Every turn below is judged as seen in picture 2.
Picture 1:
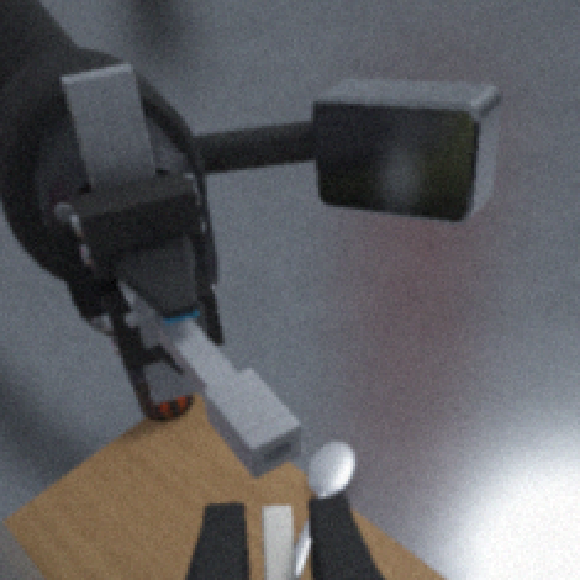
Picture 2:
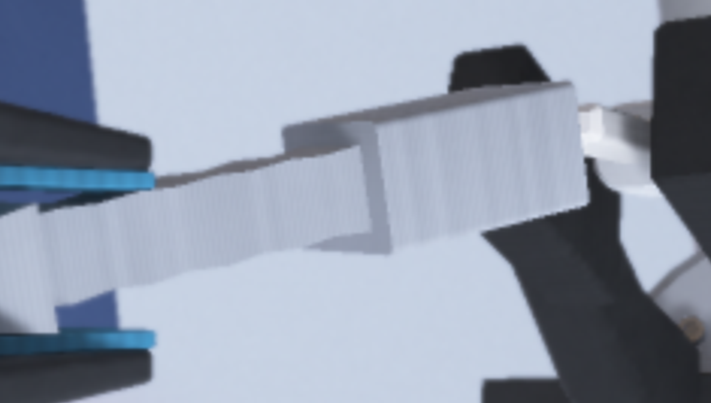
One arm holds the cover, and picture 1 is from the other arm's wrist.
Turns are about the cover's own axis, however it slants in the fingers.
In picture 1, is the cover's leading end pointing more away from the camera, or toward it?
Toward

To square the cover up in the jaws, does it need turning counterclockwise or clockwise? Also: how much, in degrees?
Counterclockwise, 3°
